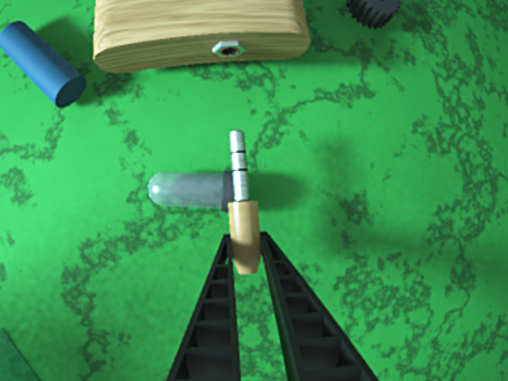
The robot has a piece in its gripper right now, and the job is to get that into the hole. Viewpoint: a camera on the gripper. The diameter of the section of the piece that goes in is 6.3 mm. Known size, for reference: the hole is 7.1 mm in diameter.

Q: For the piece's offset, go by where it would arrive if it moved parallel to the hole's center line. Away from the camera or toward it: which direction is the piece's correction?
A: Away from the camera.
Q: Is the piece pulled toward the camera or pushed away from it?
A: pulled
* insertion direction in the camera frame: [-0.08, -0.99, -0.14]
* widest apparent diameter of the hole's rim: 16 px
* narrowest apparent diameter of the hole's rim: 7 px
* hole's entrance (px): (229, 51)
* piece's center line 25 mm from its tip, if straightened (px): (241, 190)
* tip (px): (236, 131)
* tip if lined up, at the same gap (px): (237, 132)
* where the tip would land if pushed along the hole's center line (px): (228, 49)
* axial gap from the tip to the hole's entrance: 39 mm
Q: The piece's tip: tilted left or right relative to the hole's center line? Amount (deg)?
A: 0.6° left
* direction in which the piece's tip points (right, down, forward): [-0.08, -0.99, -0.11]
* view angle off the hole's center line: 63.5°
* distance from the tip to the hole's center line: 3 mm
